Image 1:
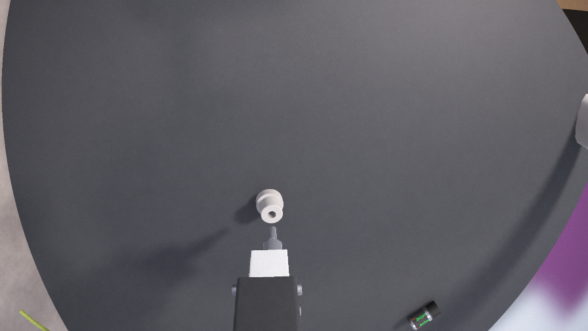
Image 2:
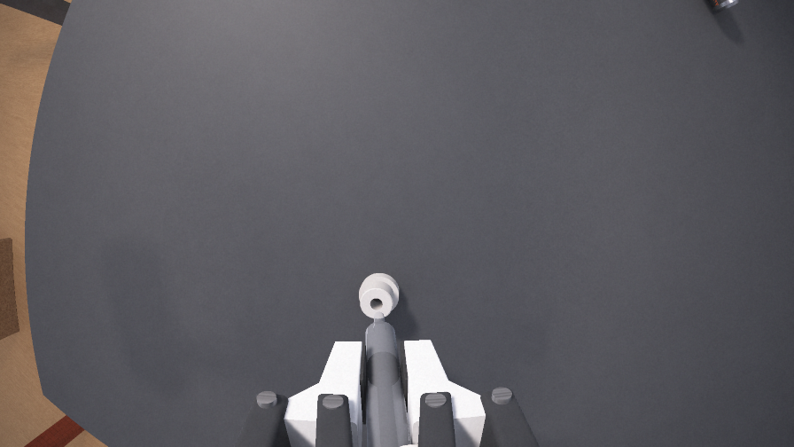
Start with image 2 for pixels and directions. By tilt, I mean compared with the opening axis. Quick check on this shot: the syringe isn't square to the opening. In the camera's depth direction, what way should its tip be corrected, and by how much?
Away from the camera, 5.9°
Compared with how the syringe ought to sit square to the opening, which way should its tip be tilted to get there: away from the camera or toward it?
Away from the camera
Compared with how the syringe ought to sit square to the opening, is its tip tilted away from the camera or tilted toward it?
Toward it
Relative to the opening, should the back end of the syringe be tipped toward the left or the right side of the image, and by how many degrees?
Toward the left side, 8.6 degrees
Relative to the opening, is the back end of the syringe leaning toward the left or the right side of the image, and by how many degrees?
Toward the right side, 8.6 degrees
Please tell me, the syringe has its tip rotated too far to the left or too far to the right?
Too far to the left.
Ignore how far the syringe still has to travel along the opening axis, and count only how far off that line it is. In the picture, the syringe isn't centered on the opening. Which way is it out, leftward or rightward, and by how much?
Rightward, 2.1 mm
